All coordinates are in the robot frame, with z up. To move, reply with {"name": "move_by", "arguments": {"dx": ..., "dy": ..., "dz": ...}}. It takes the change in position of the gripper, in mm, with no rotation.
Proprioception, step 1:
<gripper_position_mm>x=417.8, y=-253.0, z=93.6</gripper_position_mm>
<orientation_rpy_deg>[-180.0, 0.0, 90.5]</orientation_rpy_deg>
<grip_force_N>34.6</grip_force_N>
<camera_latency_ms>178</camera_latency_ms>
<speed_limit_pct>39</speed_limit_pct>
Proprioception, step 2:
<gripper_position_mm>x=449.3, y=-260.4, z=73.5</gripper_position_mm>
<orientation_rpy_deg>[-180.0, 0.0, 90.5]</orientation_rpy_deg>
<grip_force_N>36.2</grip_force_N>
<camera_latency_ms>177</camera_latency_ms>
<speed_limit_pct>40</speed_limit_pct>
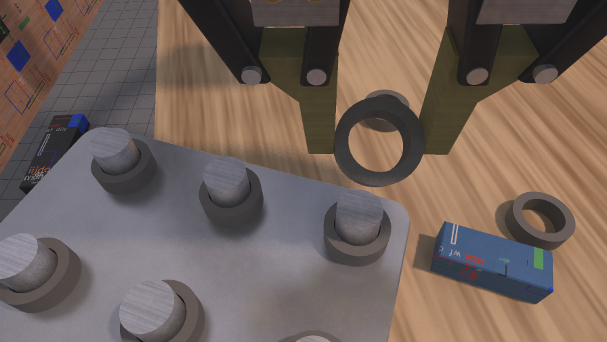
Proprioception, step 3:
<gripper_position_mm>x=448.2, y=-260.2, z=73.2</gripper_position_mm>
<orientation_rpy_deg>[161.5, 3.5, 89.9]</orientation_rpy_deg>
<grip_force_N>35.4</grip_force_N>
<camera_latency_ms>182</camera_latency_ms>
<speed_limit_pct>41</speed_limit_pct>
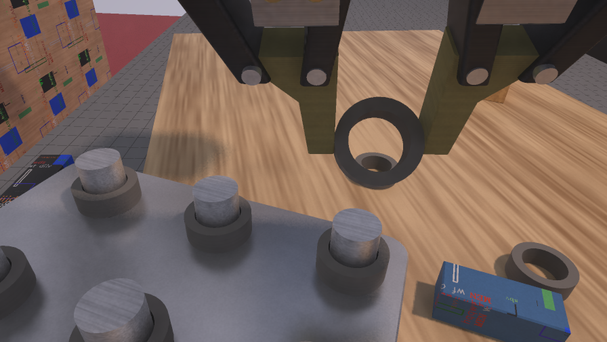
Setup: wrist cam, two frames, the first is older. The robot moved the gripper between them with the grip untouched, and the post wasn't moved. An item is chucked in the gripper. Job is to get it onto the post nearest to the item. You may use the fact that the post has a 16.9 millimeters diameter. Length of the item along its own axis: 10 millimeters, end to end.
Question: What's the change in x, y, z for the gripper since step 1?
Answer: x=30.4, y=-7.2, z=-20.4
